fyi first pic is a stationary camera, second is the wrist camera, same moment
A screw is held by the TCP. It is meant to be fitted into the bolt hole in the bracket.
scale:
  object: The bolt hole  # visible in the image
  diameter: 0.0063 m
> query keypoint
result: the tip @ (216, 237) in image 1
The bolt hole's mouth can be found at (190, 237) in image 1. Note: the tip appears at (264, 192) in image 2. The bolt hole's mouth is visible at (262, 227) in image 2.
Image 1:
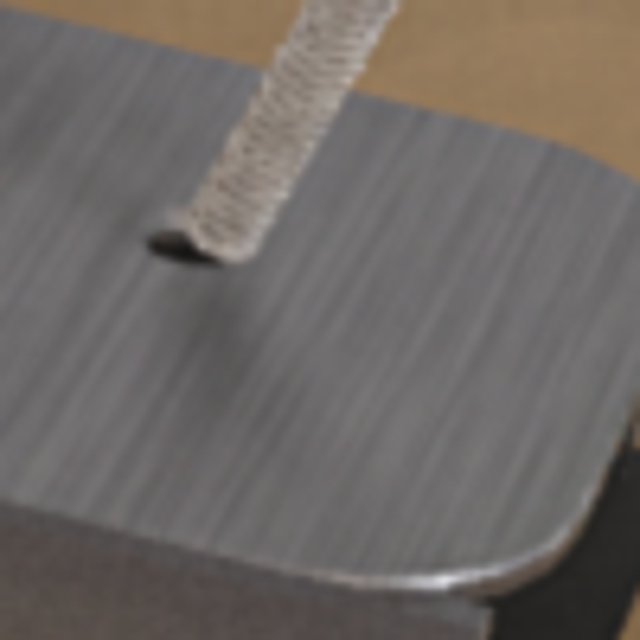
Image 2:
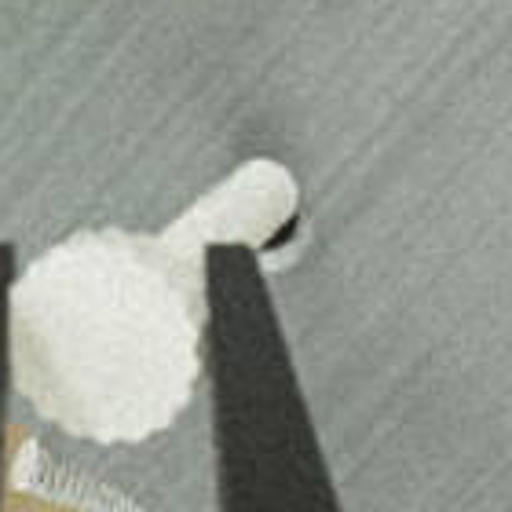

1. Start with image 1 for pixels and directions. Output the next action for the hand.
Tilt the screw's tail end 19.0° to the left and 3.6° further from the camera, pivoting on its tip. Move the screw 2.0 mm to the left and 4.2 mm further from the camera. Then push it straight in.
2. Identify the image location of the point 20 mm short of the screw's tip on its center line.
(337, 27)
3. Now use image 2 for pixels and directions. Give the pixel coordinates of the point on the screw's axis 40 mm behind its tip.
(105, 339)
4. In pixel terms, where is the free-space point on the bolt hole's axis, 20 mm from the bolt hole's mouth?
(259, 347)
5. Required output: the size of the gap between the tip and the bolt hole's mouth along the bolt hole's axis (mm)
2.5 mm
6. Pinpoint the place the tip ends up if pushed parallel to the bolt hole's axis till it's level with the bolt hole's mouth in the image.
(264, 179)
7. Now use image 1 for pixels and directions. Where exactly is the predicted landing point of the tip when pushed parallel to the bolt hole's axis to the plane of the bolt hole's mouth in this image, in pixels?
(212, 267)
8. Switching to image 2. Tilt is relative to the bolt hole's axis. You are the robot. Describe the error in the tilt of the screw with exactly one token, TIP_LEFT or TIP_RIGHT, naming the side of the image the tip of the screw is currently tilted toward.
TIP_RIGHT
